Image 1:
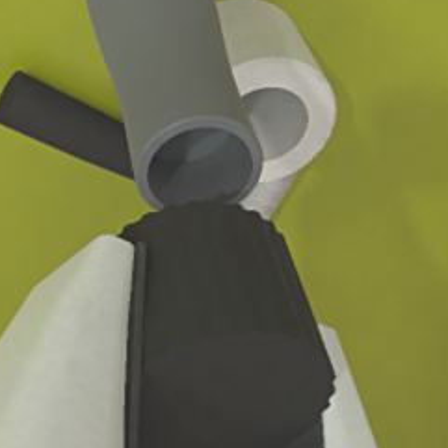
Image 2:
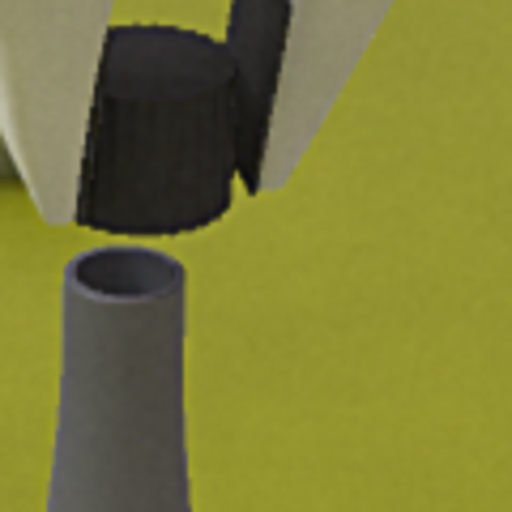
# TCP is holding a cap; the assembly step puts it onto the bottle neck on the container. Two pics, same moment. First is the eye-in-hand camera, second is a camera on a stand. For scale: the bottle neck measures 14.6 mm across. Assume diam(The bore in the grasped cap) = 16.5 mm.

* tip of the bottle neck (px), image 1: [200, 171]
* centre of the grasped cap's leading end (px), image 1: [191, 277]
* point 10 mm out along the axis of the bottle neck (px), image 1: [217, 230]
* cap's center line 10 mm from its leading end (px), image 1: [209, 350]
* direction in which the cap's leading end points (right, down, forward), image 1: [-0.13, -0.48, 0.87]
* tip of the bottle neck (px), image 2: [124, 272]
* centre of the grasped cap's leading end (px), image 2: [142, 196]
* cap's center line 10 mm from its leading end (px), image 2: [145, 117]
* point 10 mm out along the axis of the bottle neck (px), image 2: [126, 196]
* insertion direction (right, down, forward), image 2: [0.00, 0.86, 0.51]
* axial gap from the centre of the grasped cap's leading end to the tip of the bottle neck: 12 mm
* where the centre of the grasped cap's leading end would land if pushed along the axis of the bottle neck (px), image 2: [140, 291]
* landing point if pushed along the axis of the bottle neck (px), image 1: [173, 201]
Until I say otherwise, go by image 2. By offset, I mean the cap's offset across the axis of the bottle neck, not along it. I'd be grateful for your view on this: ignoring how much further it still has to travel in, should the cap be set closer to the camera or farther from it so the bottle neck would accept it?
farther
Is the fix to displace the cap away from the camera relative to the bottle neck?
Yes
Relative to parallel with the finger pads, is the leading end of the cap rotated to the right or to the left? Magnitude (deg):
0°
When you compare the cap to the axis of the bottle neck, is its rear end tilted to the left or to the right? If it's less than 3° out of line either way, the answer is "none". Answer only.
none
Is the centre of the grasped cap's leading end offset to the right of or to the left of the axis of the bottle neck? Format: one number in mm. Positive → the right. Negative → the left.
2
